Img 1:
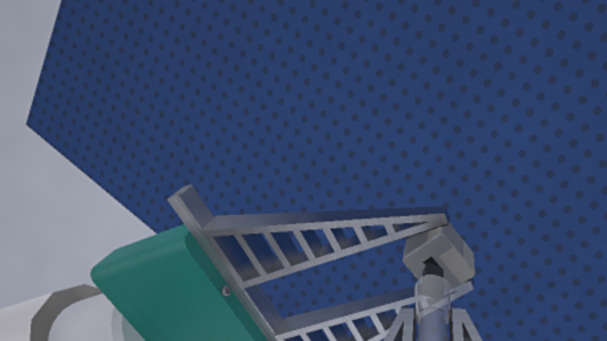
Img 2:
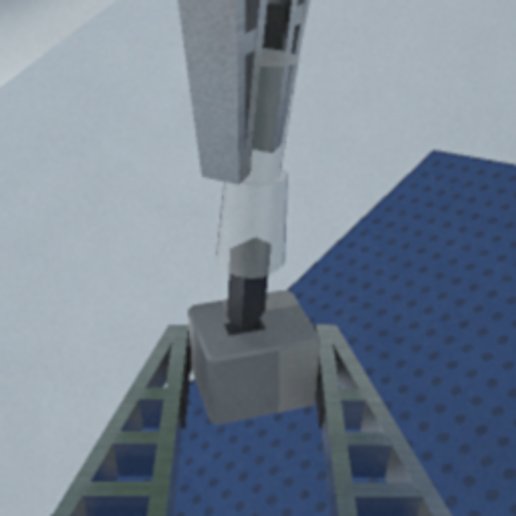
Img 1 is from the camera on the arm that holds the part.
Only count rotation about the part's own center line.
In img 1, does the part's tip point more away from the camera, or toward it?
away

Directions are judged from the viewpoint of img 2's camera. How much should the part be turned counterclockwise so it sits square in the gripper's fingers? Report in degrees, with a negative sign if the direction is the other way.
21

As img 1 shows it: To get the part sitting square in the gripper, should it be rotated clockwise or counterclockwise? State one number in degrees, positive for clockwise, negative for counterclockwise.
-21

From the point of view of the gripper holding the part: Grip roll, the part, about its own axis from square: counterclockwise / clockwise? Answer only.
clockwise

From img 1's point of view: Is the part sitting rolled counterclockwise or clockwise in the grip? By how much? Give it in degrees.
clockwise, 21°
